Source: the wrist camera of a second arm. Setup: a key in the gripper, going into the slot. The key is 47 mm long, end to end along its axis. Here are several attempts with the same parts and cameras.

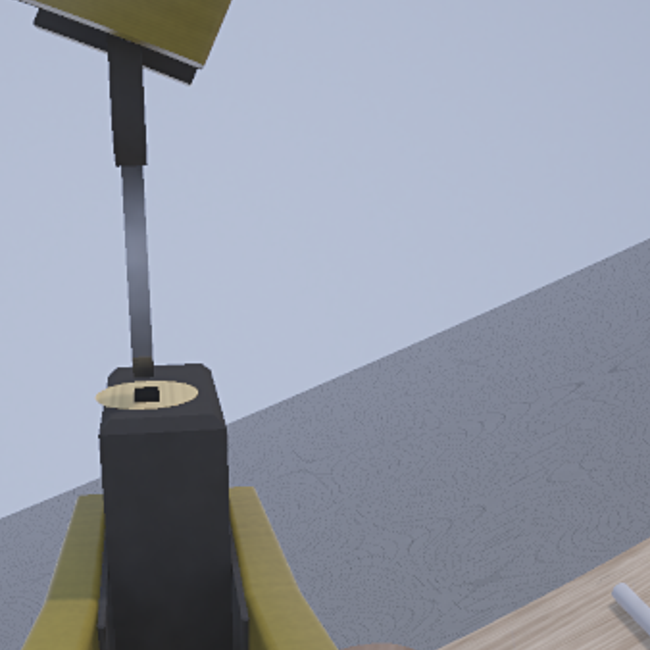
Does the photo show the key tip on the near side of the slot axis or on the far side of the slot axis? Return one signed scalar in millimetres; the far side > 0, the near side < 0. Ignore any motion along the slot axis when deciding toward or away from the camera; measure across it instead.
+0.1

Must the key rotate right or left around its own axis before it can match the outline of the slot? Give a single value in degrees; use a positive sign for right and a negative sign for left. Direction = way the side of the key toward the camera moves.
0.0

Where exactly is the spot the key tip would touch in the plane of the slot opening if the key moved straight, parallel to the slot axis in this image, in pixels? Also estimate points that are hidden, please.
[145, 394]

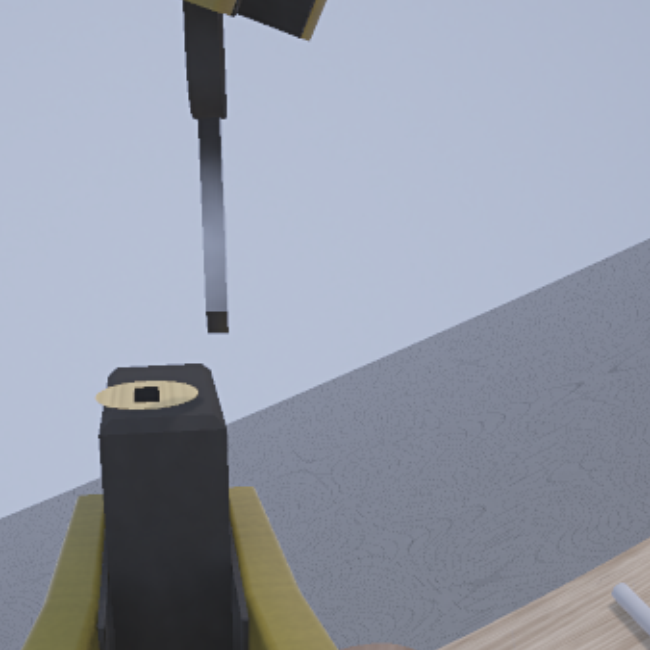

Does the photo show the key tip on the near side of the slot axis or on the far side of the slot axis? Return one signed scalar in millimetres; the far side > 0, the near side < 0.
-0.2

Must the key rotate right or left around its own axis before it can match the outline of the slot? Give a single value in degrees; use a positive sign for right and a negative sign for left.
+6.5

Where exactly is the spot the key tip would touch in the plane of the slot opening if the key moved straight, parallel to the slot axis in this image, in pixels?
[220, 391]

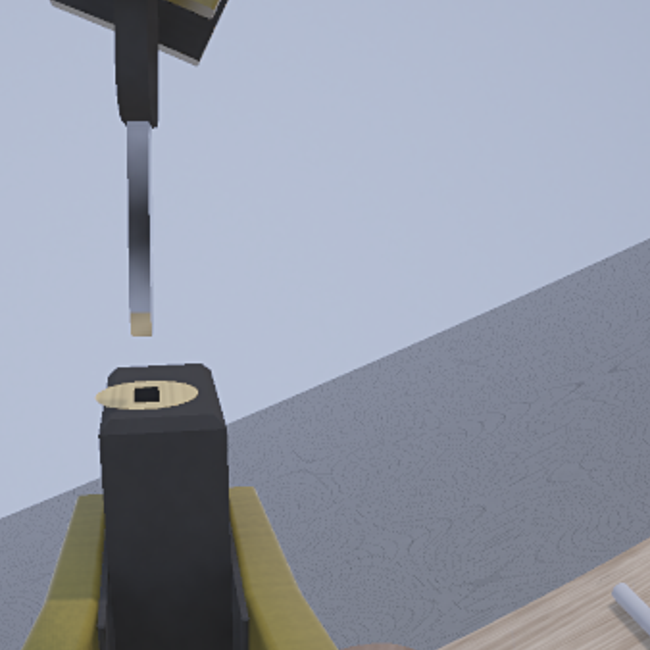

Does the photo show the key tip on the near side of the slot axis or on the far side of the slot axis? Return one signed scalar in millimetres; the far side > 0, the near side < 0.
0.0

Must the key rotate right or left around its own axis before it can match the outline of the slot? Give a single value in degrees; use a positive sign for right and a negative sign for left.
+3.6

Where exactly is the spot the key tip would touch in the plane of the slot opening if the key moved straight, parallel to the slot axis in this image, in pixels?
[145, 394]

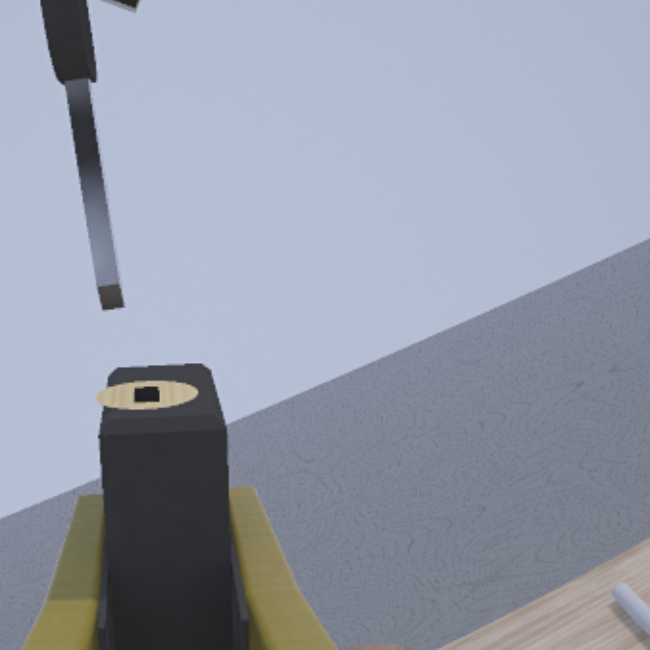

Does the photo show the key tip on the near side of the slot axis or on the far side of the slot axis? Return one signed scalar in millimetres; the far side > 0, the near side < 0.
-6.6

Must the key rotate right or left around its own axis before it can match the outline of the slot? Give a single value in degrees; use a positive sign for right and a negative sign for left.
0.0

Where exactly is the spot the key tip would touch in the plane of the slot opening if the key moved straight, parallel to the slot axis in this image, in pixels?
[120, 412]

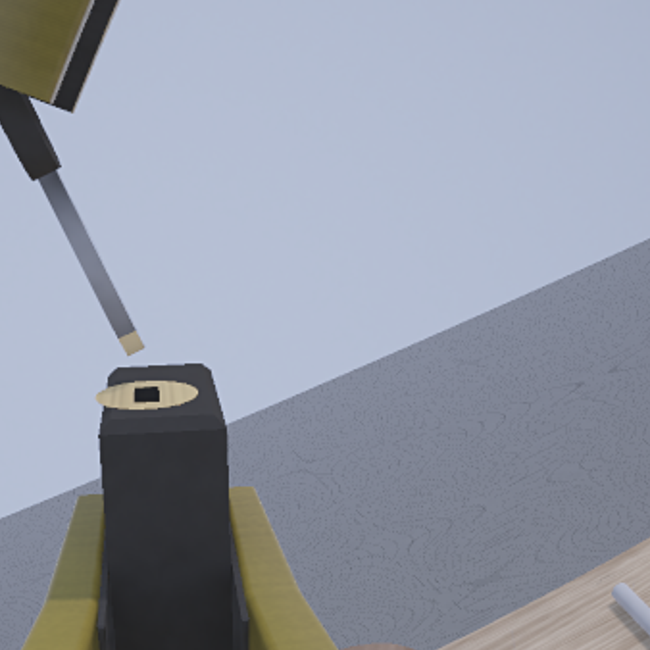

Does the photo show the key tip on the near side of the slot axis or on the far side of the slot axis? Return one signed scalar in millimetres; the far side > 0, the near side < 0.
+7.5

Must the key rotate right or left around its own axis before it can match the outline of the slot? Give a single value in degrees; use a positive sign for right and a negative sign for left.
-3.9

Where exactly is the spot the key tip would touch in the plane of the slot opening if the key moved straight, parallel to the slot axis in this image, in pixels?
[137, 379]

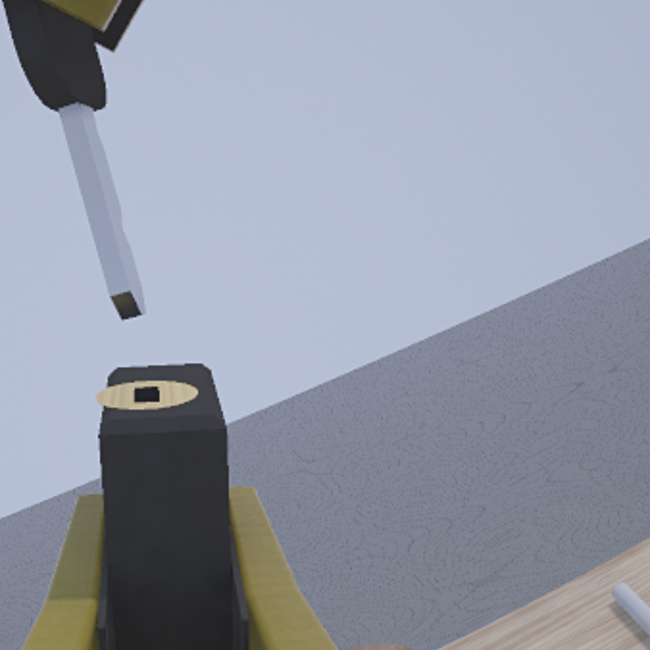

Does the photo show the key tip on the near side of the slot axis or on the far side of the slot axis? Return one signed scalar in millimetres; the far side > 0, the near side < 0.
-2.9

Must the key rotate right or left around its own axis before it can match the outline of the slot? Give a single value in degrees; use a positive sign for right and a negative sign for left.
+12.0

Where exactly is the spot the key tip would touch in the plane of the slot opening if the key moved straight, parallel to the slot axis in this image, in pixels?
[139, 402]
